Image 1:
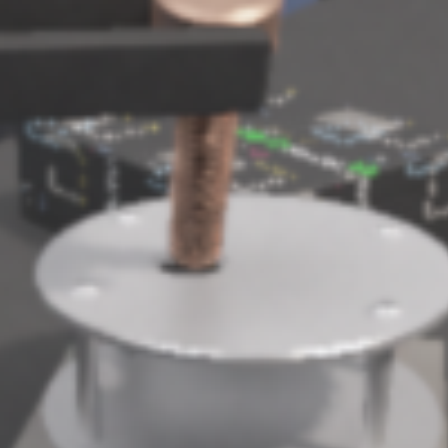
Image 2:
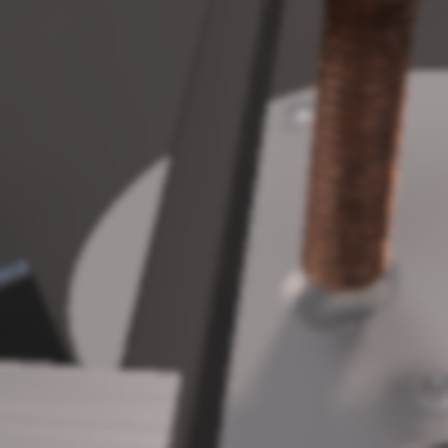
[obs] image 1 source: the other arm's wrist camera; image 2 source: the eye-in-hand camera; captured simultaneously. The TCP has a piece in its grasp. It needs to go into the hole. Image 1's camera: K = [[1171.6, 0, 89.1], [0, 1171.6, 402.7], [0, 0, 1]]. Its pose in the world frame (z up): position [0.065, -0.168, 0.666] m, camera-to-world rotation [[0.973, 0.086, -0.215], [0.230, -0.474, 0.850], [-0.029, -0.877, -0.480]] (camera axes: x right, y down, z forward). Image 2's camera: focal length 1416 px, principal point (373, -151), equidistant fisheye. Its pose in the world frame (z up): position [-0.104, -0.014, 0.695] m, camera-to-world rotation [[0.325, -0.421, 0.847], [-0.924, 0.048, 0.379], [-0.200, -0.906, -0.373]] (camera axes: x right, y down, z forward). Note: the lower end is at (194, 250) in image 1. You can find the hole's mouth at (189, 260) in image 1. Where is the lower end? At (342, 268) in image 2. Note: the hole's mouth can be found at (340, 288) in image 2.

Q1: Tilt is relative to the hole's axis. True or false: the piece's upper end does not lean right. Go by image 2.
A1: false
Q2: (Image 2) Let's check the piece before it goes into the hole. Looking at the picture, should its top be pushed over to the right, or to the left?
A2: Left
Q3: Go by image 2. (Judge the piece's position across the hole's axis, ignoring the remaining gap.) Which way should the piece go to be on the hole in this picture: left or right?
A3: left
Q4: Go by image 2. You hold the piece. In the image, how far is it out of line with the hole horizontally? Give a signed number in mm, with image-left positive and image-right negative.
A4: -1.0 mm
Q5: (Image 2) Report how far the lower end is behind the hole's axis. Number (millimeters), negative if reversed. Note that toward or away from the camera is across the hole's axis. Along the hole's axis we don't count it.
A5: 0.7
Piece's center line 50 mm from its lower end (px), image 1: (214, 31)
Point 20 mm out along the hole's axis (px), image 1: (190, 169)
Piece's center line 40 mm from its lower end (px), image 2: (369, 15)
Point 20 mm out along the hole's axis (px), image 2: (308, 173)
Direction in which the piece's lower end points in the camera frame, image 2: [-0.09, 0.92, 0.37]
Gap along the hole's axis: 2.7 mm
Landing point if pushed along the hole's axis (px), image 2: (346, 283)
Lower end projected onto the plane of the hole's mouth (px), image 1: (194, 261)
